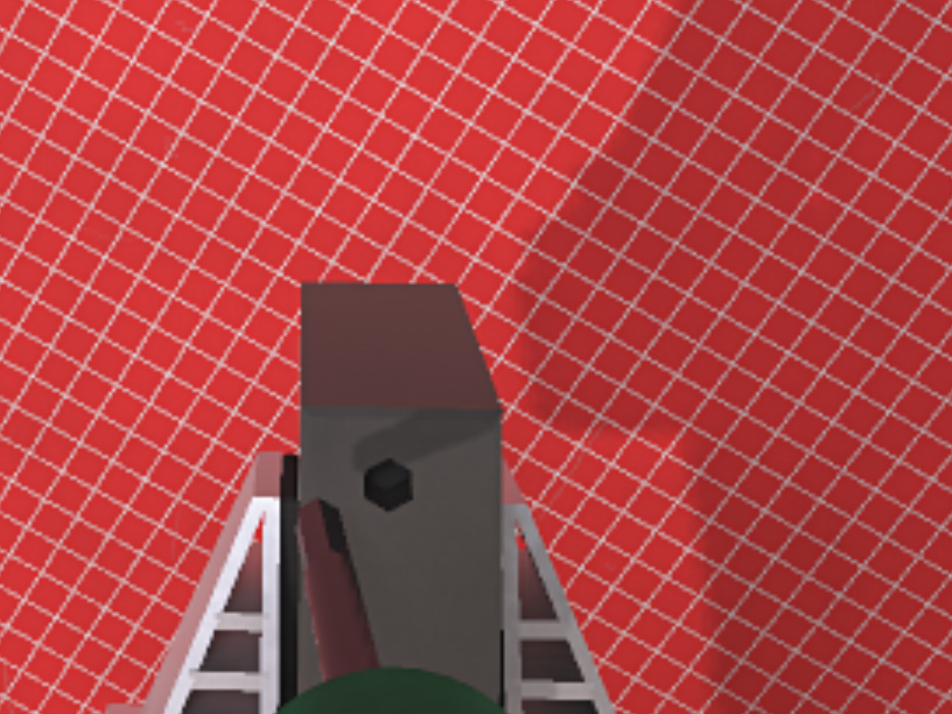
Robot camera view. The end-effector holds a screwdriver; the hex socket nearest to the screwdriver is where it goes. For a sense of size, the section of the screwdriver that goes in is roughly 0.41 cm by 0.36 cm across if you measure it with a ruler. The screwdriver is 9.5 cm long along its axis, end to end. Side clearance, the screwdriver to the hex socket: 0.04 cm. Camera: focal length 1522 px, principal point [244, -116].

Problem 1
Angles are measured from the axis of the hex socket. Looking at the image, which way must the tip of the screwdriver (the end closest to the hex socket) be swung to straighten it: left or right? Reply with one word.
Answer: right

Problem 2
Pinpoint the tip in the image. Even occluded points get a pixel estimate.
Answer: [317, 520]

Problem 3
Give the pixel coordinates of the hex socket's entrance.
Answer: [388, 485]

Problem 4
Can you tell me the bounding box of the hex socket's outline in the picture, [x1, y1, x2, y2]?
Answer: [364, 459, 413, 511]

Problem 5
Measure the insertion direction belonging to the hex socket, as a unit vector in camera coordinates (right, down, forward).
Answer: [0.04, -0.02, 1.00]

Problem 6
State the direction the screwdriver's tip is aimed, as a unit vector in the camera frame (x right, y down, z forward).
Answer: [-0.05, -0.03, 1.00]

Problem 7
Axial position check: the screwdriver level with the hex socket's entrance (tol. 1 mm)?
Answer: No

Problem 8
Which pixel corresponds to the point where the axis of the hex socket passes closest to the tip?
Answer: [393, 520]

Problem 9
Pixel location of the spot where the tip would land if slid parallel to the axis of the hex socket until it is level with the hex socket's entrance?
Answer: [316, 484]
